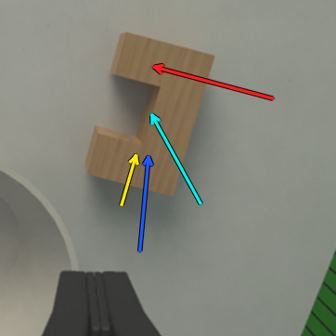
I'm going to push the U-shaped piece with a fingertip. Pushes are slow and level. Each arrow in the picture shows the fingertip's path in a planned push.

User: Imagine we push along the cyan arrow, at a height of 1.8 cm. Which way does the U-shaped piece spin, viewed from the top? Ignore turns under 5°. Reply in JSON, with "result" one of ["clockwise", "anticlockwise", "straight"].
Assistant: {"result": "clockwise"}
